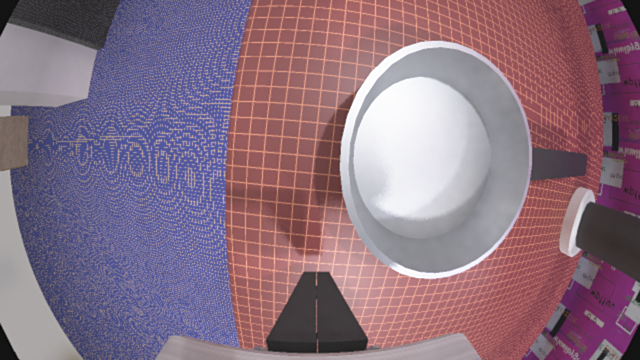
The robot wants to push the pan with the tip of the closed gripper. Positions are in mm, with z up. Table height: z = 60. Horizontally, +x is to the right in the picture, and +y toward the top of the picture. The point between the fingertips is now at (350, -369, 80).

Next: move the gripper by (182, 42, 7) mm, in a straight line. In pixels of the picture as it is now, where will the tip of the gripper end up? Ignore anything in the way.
(547, 200)

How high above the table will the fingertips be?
26 mm

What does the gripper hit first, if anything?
The pan

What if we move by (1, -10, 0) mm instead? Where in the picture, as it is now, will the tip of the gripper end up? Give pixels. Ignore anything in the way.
(317, 294)

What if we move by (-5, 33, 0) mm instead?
(305, 228)

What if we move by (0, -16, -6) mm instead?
(316, 296)

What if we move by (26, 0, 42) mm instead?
(380, 333)
